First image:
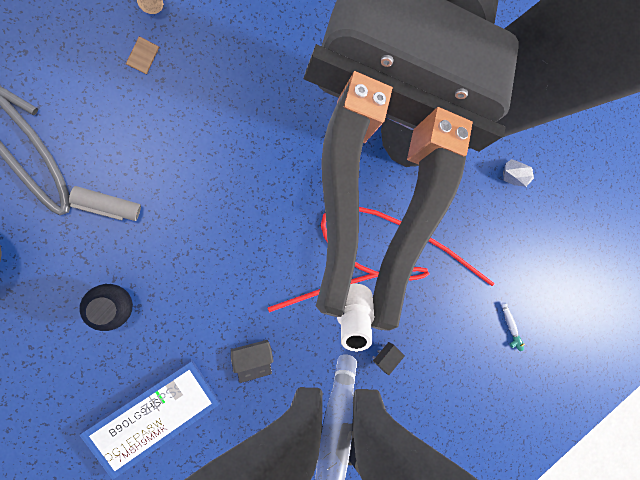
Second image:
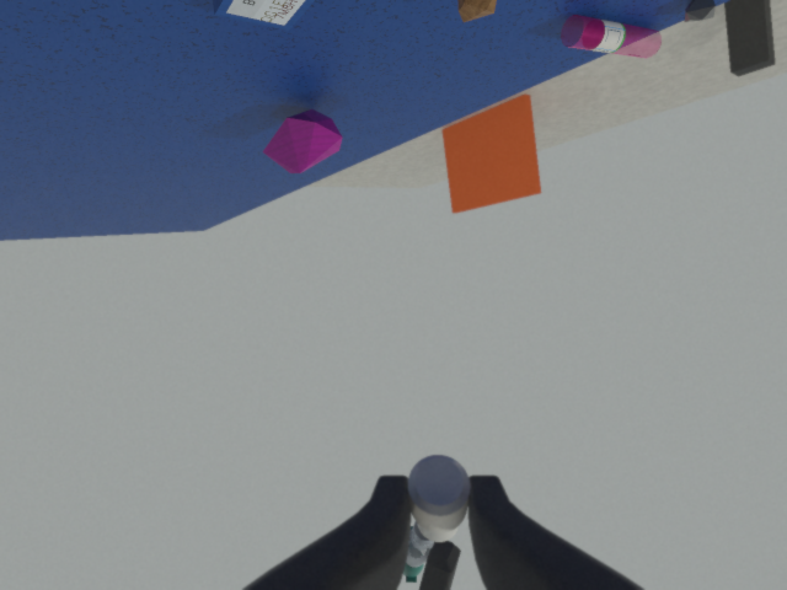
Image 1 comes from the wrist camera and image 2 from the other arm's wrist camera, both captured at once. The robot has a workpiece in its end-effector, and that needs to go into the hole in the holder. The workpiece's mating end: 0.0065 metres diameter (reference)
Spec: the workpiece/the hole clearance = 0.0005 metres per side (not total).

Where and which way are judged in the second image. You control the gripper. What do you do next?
Swing the workpiece's tail end 6° right and 5° towards the camera, pivoting on its tip. Move the workpiece 3 mm right and 1 mm towards the camera. Then guide it straight in.
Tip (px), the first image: (347, 360)
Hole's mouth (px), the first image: (356, 342)
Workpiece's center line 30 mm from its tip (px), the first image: (333, 454)
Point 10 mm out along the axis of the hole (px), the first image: (357, 366)
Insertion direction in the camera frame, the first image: [0.05, -0.60, 0.80]
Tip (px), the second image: (425, 527)
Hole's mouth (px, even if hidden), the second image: (438, 519)
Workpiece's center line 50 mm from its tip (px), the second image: (411, 561)
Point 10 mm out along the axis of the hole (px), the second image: (437, 532)
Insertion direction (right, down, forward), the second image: [-0.06, -0.70, -0.71]
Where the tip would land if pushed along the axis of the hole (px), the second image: (425, 517)
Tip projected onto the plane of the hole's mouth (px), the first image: (347, 340)
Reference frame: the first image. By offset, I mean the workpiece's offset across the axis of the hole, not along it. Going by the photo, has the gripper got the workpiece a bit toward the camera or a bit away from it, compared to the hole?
A bit toward the camera, 1 mm.
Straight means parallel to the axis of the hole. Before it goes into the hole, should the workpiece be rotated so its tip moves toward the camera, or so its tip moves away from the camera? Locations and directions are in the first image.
It should be rotated so its tip moves away from the camera.
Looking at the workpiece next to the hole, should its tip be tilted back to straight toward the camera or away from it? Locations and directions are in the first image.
Its tip should be tilted back away from the camera.
